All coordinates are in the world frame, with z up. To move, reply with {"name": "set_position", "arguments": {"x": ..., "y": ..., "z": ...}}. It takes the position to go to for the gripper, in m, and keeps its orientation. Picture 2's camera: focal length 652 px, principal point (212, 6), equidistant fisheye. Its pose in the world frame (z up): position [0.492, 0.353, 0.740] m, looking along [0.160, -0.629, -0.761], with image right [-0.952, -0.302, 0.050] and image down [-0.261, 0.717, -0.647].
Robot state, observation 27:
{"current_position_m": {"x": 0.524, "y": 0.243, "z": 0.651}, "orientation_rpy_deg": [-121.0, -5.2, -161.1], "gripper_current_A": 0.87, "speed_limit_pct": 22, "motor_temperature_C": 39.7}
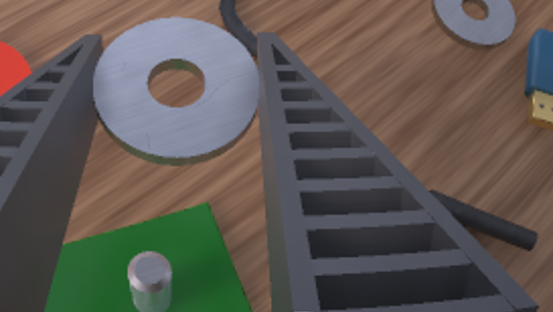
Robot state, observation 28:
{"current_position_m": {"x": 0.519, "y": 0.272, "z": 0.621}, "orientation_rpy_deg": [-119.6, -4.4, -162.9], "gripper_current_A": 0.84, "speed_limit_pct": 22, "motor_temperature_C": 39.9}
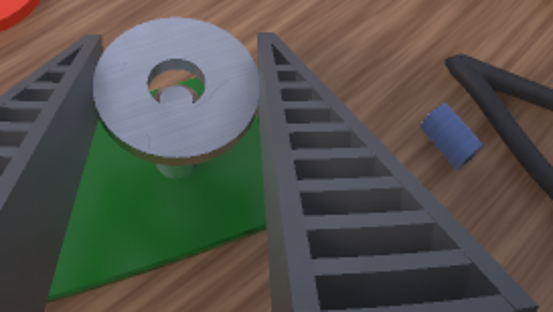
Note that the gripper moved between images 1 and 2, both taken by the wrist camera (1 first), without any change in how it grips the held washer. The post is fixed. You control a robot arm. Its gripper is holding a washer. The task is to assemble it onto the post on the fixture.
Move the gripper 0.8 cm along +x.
{"name": "set_position", "arguments": {"x": 0.527, "y": 0.272, "z": 0.621}}
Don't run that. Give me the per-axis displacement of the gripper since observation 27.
{"x": -0.005, "y": 0.029, "z": -0.030}
